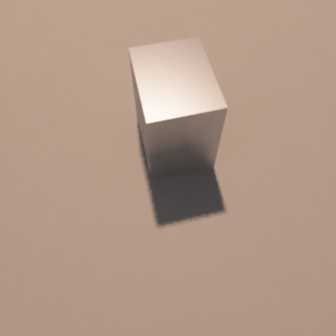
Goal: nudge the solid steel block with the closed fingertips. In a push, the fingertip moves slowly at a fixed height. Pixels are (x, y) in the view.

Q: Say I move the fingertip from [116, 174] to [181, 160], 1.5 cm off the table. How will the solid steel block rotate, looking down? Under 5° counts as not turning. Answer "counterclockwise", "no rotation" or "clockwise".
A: counterclockwise
